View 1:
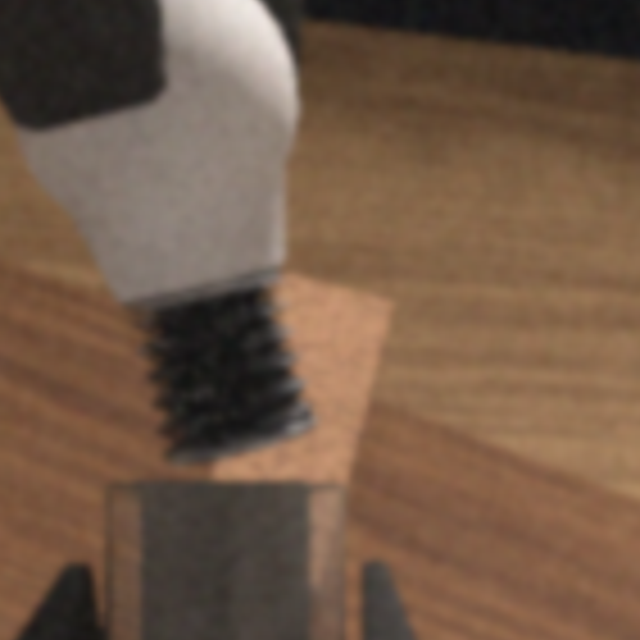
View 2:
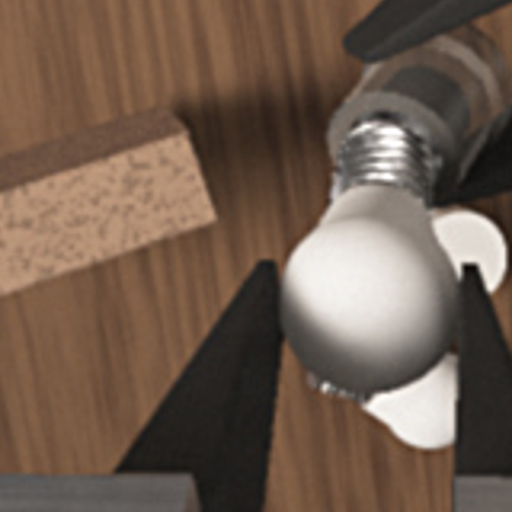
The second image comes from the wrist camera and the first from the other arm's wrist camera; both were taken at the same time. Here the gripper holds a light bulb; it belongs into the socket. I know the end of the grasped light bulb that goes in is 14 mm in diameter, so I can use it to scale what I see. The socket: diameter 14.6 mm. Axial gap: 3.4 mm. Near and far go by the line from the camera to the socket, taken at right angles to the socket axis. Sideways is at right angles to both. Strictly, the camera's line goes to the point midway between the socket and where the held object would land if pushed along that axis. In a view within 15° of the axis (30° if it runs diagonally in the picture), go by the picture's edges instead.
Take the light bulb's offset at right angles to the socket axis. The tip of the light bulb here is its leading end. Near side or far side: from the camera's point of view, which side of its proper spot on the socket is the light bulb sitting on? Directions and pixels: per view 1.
Near side
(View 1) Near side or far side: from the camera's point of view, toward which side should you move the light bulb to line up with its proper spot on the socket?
Far side
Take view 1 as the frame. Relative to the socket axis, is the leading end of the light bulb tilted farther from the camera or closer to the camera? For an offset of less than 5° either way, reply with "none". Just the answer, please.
Farther
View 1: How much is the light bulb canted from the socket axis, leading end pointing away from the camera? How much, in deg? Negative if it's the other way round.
12
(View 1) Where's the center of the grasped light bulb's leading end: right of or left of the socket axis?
Right
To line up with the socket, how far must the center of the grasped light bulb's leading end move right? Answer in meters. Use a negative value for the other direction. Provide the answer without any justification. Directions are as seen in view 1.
-0.001
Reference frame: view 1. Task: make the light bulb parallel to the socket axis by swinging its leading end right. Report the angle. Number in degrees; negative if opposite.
-14
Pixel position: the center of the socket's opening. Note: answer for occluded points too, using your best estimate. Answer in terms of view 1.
(225, 486)
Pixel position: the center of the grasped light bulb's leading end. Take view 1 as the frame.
(241, 445)
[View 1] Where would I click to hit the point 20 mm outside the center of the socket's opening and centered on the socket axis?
(224, 251)
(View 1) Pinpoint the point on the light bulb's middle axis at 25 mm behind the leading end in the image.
(167, 149)
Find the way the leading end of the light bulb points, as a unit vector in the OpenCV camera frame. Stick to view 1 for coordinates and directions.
[0.22, 0.95, 0.22]
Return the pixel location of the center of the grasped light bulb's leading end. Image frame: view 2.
(386, 157)
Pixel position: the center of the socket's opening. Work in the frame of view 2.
(394, 154)
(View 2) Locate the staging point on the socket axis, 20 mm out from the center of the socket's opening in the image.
(340, 230)
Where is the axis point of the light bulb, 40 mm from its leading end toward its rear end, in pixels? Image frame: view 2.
(364, 370)
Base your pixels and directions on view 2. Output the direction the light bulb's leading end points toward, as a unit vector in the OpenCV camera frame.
[-0.01, -0.69, 0.72]
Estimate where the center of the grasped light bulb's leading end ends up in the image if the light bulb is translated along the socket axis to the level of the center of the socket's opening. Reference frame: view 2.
(394, 145)
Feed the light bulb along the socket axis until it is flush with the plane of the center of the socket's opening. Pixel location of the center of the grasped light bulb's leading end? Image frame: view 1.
(242, 485)
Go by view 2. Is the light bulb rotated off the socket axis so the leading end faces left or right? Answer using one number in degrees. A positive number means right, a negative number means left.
-18
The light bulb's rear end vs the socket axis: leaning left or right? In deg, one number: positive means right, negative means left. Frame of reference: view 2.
18
